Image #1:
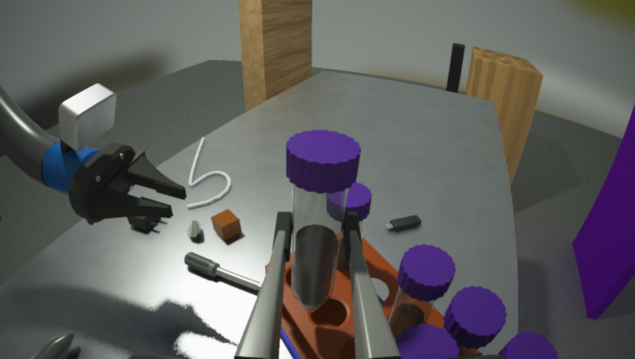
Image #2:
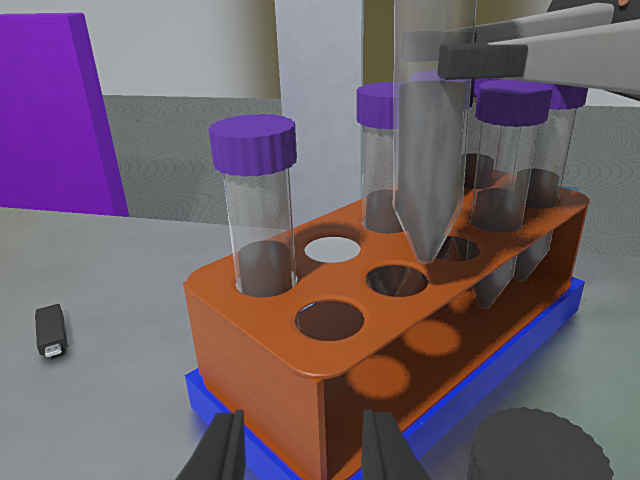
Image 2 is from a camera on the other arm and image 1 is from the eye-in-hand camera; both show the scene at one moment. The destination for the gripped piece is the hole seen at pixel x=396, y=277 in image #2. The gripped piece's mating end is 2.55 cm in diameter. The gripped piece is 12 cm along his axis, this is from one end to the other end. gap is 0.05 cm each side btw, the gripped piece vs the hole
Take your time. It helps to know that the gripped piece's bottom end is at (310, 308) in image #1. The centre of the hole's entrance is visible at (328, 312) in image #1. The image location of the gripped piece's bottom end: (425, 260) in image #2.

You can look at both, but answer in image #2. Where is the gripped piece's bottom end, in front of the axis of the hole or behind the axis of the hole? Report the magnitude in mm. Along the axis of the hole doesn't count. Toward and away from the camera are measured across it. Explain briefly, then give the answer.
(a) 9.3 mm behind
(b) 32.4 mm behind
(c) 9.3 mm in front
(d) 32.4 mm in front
Image #2: tip at (425, 260), hole at (396, 277)
Image #1: tip at (310, 308), hole at (328, 312)
Let g be the gap along the axis, d the offset away from image #2's camera, and s the offset to the right in image #2
s ≈ 11.0 mm
In image #2 it looks 7.4 mm out along the axis: 0.85 g + 0.53 d - 0.02 s = 7.4
In image #1 it looks -12.2 mm across the axis (right is positive): 0.95 d - 0.31 s = -12.2
Solving: g = 14.7 mm, d = -9.3 mm
Answer: c

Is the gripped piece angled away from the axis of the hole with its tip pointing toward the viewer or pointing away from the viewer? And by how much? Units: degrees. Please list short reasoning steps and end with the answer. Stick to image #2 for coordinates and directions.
If it were straight, the gripped piece would be seen about 60° from end-on
It's seen about 63° from end-on
Its rear end leans 63 - 60 = 3° away from the viewer, so its tip points toward the viewer
Answer: toward, 3°
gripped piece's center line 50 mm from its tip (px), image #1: (314, 259)
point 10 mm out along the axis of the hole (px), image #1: (329, 304)
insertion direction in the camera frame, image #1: [-0.01, 0.83, 0.55]
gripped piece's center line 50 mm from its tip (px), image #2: (429, 133)
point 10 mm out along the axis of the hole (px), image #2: (397, 257)
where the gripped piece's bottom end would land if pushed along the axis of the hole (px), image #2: (422, 291)
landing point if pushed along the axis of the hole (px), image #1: (310, 319)
